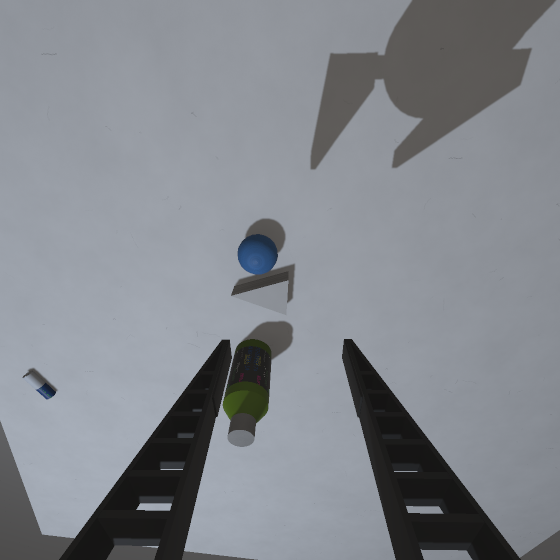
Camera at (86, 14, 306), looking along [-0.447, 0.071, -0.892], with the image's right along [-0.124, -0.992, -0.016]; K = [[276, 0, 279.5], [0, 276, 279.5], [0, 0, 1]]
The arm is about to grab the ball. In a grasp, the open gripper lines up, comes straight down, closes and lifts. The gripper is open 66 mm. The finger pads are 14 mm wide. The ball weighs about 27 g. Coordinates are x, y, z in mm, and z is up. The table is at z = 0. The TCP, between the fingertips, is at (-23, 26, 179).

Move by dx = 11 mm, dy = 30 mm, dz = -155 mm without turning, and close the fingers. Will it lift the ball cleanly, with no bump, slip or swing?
Yes

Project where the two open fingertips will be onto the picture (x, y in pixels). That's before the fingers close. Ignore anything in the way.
(226, 246) and (287, 245)

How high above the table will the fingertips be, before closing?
24 mm
